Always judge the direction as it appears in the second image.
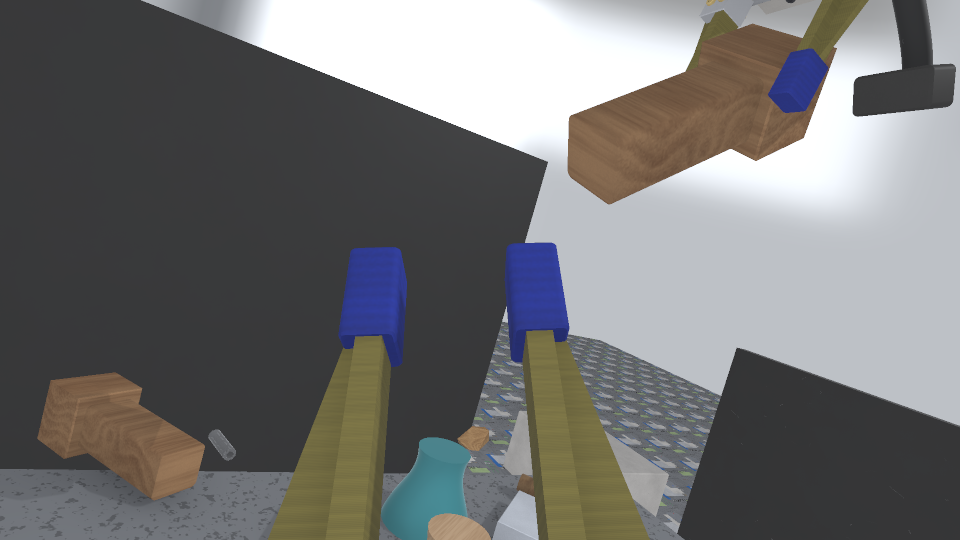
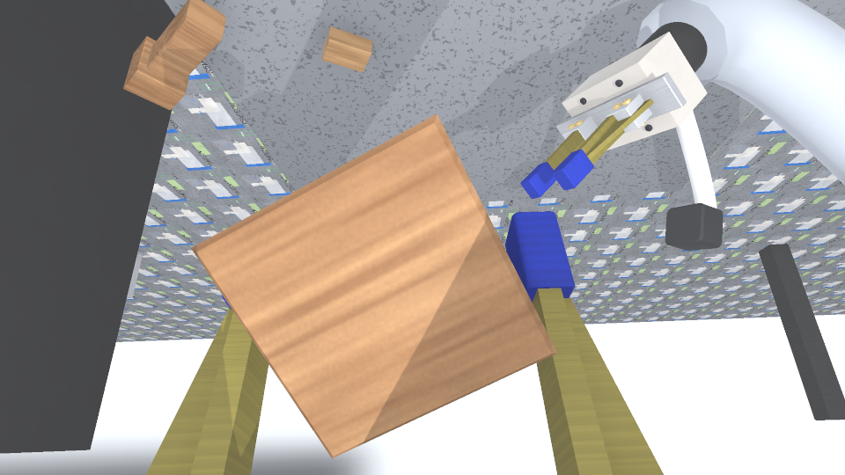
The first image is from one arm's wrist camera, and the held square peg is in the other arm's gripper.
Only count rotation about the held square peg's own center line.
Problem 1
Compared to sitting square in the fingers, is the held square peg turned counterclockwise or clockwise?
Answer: Counterclockwise
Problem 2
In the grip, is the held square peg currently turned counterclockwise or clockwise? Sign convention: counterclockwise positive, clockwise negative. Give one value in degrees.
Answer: 26
